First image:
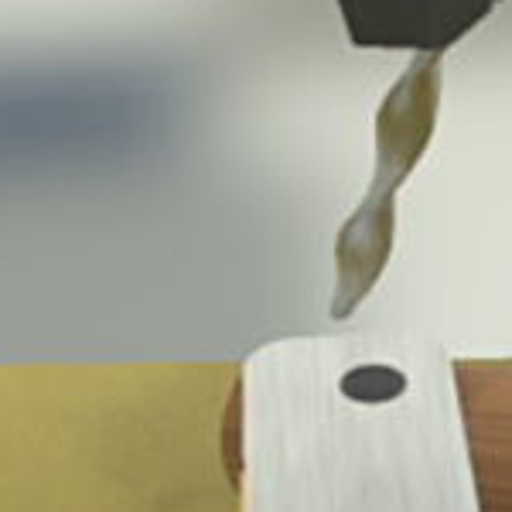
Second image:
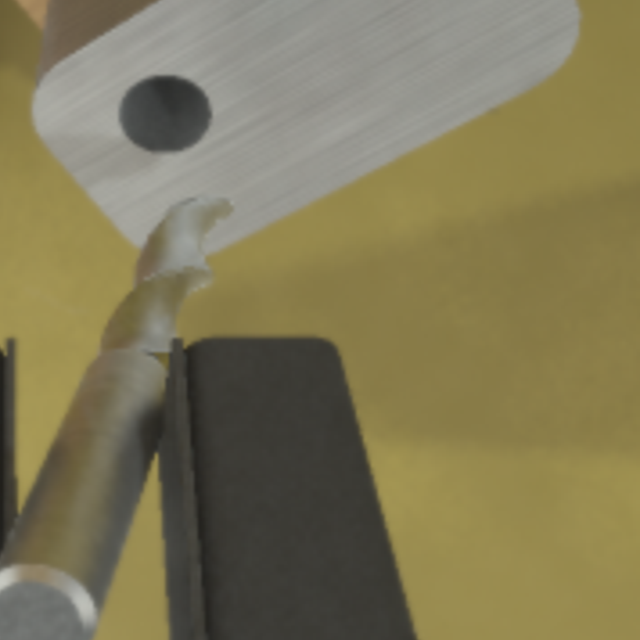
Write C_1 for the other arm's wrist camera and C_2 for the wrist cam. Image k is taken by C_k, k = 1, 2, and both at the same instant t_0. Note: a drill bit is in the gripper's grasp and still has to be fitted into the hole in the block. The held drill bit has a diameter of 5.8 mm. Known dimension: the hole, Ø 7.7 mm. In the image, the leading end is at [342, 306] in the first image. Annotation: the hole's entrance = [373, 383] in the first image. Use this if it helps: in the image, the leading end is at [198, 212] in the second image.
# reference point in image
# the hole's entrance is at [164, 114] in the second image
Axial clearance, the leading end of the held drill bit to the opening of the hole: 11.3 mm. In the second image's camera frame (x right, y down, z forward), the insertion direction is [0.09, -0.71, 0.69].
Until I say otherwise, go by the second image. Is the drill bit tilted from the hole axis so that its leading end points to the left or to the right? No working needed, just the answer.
Right
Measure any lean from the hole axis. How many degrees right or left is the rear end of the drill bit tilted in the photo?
7° left.
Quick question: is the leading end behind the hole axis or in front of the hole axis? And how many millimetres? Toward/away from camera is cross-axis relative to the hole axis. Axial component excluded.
Behind, 1.4 mm
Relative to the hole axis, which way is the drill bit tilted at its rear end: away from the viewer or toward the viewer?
Toward
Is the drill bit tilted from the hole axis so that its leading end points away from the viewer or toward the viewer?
Away
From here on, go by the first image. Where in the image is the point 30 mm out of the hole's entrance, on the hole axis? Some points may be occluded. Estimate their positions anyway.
[360, 131]
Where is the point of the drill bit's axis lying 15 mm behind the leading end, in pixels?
[383, 185]
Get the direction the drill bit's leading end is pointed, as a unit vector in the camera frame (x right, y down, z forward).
[-0.30, 0.66, 0.69]
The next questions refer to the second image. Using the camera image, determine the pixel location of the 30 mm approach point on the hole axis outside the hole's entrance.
[154, 356]
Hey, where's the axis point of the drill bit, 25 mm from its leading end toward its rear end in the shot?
[148, 338]
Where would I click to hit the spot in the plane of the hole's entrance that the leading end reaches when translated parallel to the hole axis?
[200, 130]
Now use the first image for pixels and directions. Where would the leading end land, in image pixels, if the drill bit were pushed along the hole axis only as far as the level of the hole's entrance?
[348, 393]
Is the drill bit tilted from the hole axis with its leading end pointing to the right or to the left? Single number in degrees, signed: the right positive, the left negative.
-19
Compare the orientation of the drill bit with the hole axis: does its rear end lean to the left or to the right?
Right
